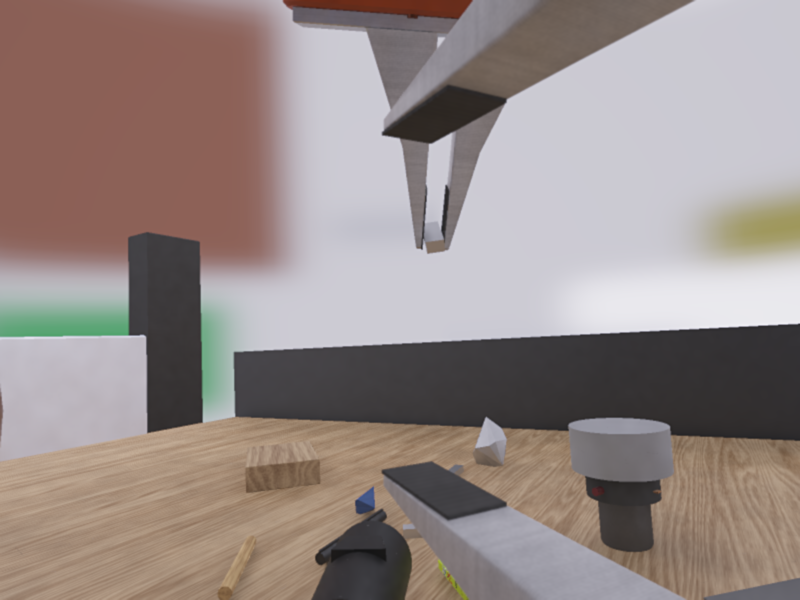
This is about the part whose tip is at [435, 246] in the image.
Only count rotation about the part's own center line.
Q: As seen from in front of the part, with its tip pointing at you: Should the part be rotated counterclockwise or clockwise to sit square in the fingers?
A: clockwise
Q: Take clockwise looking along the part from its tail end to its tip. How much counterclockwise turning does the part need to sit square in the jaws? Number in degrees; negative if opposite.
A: 11
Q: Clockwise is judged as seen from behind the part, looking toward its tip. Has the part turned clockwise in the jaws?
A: yes
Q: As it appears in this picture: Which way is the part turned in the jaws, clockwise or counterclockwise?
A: counterclockwise
